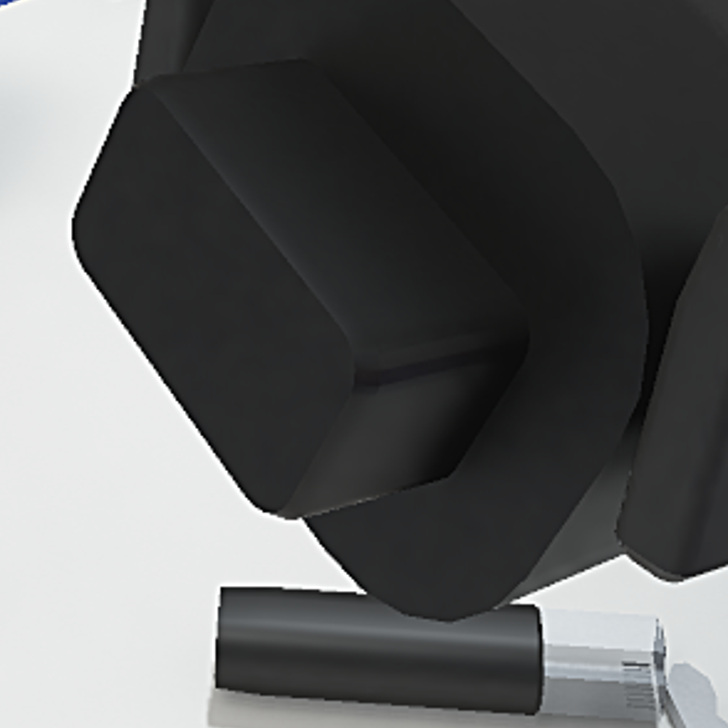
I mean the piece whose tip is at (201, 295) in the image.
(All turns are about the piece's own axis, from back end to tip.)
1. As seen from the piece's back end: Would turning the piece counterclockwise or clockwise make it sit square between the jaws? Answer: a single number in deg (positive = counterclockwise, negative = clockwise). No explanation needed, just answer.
-18.6

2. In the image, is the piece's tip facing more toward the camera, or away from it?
toward

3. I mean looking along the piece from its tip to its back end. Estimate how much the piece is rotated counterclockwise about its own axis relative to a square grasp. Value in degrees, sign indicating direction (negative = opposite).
-18.6

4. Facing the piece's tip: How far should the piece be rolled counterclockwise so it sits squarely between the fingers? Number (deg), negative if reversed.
18.6

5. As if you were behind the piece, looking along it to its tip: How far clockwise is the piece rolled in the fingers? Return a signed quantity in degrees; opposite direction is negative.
-18.6
